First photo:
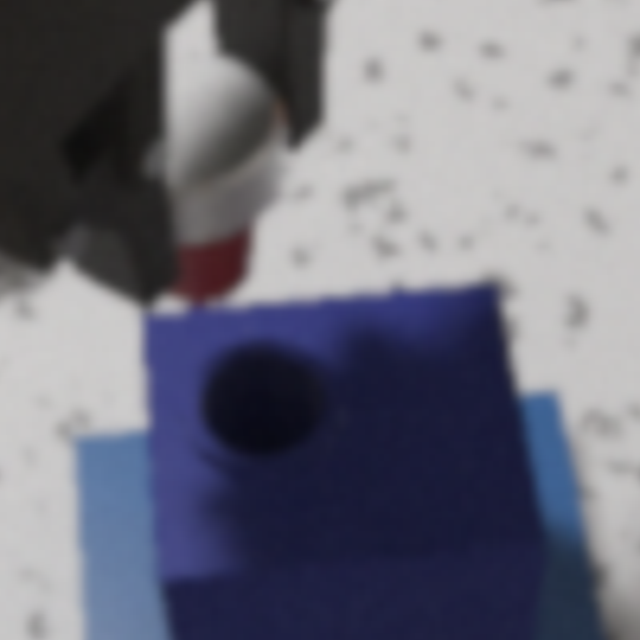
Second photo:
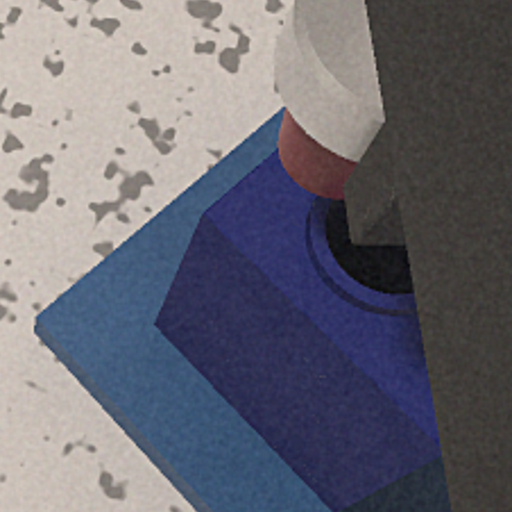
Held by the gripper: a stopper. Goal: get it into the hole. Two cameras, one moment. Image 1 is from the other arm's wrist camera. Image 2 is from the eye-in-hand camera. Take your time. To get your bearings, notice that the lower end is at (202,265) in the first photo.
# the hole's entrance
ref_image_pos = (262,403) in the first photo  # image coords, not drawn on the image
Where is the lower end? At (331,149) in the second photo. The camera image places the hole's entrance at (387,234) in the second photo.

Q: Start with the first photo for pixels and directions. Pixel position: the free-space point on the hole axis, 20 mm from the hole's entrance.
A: (255,318)
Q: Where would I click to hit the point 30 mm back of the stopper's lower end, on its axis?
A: (185,117)
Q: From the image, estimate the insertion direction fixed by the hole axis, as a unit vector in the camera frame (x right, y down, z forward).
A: [0.02, 0.42, 0.91]
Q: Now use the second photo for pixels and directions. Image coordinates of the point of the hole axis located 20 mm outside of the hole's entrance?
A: (438,174)
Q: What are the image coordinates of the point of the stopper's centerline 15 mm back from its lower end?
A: (366,93)
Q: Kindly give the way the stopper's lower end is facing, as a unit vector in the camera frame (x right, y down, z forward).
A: [-0.03, 0.43, 0.90]
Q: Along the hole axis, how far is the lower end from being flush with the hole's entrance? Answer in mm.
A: 17.7 mm
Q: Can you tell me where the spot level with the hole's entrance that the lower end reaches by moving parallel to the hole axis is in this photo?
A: (297,204)
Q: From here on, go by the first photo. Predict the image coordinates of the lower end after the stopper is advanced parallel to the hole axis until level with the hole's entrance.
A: (210,341)
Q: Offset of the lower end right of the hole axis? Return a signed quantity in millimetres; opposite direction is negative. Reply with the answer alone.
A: -6.4
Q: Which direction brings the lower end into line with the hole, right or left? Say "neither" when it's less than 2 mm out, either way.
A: right
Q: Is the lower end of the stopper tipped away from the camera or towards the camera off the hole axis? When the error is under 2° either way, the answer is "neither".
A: neither
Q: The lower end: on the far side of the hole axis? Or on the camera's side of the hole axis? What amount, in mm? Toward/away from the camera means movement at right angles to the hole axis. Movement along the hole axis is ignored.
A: far side, 11.7 mm
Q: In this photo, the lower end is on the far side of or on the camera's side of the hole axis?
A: far side
